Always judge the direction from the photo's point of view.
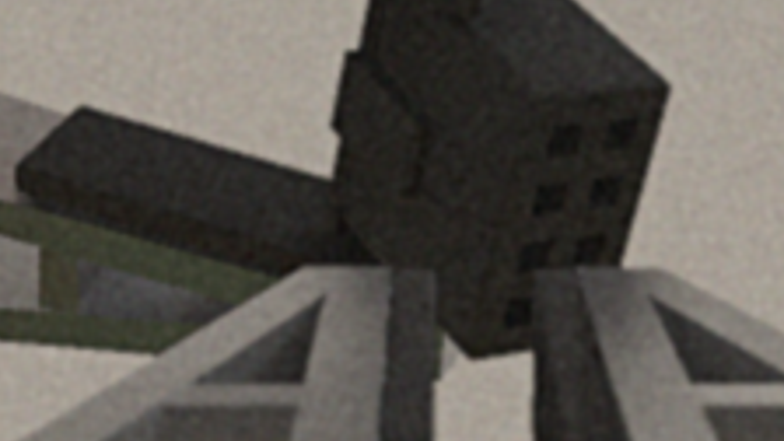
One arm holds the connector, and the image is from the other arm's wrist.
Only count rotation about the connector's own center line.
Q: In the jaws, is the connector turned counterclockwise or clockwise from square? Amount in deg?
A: Clockwise, 8°
